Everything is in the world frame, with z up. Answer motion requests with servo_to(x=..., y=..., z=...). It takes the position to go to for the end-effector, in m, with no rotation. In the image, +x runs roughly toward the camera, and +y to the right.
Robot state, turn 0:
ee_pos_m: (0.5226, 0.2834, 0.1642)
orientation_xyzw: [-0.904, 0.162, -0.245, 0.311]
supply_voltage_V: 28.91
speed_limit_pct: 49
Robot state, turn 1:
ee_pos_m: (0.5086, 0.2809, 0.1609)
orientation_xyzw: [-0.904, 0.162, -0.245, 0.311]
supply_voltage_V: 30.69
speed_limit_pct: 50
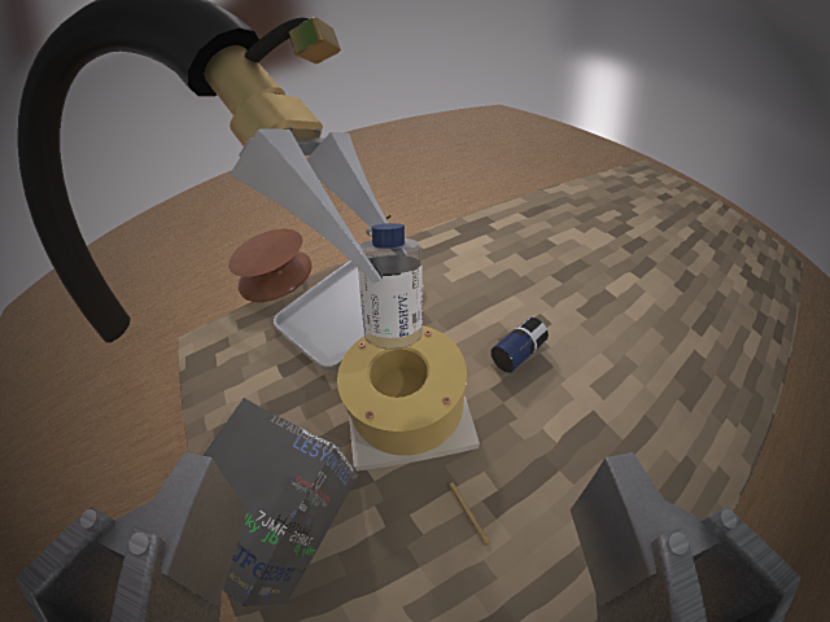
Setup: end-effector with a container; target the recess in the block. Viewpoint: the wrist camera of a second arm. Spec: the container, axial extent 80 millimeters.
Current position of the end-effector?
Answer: (0.5086, 0.2809, 0.1609)
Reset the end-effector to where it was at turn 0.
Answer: servo_to(x=0.5226, y=0.2834, z=0.1642)
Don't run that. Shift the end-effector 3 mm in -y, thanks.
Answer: servo_to(x=0.5086, y=0.2779, z=0.1609)
